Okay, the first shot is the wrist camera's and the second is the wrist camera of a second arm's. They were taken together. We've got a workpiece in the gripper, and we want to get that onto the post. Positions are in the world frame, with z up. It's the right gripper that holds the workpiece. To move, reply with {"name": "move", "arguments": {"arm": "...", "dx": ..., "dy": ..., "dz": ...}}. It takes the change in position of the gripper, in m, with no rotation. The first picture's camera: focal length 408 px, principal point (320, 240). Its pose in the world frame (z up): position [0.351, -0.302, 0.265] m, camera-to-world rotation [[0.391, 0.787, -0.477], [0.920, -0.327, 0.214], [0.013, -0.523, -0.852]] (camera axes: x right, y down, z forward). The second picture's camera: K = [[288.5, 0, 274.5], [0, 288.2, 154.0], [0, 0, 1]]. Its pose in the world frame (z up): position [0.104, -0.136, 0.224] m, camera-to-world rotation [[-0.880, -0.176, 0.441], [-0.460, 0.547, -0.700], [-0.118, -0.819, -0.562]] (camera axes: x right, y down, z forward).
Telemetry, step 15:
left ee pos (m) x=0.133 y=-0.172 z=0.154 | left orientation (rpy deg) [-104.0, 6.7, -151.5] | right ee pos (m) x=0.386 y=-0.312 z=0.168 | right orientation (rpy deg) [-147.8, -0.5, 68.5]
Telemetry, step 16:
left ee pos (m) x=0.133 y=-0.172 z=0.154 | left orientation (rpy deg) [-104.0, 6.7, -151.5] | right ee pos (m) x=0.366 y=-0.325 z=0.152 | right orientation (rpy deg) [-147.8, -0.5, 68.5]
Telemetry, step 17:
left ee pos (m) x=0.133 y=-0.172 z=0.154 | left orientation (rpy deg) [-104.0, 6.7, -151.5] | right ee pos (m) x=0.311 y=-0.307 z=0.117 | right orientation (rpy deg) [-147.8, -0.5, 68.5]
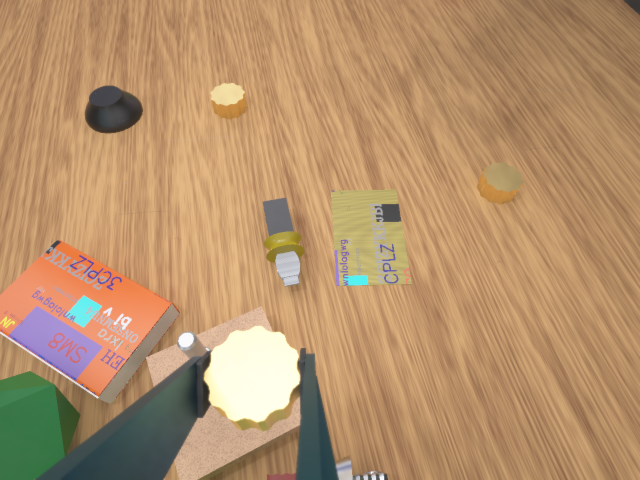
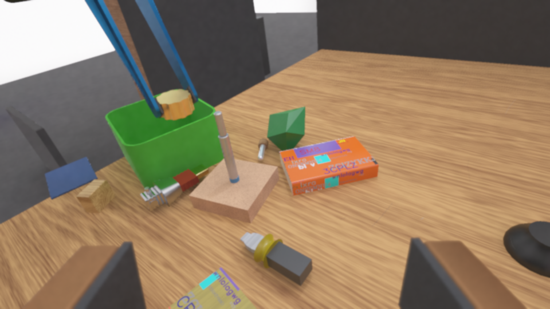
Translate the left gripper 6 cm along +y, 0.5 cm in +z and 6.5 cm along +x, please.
{"name": "move", "arguments": {"arm": "left", "dx": 0.065, "dy": 0.060, "dz": 0.005}}
